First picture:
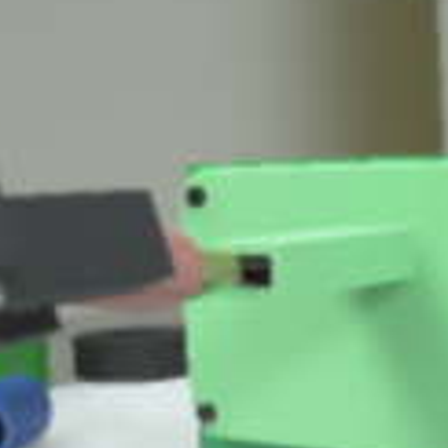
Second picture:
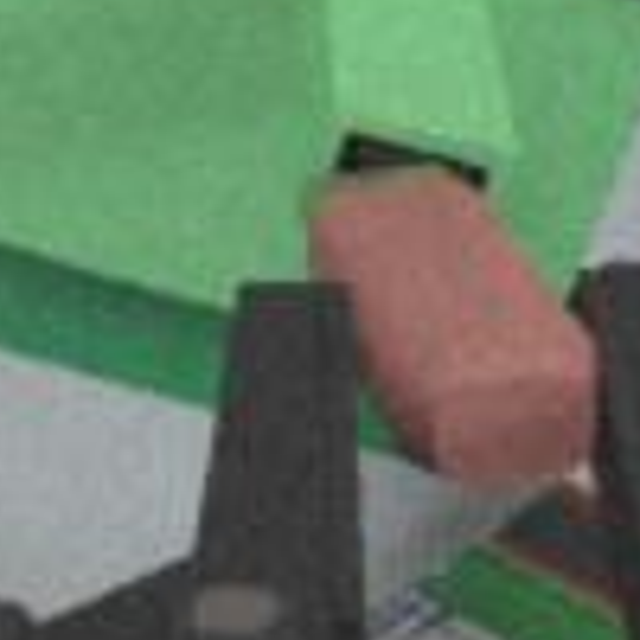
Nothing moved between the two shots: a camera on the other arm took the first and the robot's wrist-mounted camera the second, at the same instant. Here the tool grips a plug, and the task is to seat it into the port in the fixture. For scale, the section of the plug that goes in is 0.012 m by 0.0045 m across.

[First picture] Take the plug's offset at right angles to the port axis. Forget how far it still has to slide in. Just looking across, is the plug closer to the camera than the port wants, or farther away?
farther away
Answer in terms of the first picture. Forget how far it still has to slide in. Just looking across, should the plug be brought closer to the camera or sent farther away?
closer
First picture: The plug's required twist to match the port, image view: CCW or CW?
CW
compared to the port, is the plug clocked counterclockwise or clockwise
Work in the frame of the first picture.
counterclockwise
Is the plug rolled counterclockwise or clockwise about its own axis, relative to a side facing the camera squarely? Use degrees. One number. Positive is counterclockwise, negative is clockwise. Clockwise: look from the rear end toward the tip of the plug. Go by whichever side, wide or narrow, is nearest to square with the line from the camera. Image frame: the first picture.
+25.9
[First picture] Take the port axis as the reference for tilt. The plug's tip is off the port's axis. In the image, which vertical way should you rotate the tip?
Up
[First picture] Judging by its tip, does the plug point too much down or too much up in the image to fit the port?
down
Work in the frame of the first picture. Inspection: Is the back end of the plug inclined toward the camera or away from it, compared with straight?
The back end is inclined 7.0° toward the camera.
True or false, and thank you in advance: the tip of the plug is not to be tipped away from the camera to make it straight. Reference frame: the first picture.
True
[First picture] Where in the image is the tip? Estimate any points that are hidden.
x=210, y=279
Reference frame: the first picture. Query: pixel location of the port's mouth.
x=240, y=270
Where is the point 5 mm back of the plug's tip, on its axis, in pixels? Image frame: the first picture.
x=191, y=277
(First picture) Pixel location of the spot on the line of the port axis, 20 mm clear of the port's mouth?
x=154, y=283
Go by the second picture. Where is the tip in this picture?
x=368, y=194
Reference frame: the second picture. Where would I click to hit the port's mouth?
x=410, y=175
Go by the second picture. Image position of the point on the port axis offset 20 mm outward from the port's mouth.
x=422, y=284
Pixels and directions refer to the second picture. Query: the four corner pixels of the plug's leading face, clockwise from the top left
x=295, y=176, x=439, y=162, x=441, y=211, x=298, y=226
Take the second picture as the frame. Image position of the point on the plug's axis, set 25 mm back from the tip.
x=430, y=295
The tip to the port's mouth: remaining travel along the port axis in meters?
0.0035 m
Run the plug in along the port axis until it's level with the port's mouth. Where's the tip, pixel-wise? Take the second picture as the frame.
x=367, y=176
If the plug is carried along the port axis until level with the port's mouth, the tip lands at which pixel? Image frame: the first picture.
x=224, y=277
